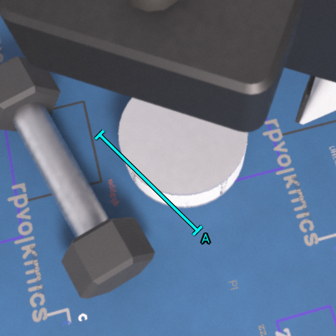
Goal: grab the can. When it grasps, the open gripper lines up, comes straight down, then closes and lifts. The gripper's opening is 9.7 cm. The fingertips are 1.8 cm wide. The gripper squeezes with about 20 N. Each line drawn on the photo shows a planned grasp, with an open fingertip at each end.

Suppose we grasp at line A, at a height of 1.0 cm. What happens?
It slips out as the fingers close.
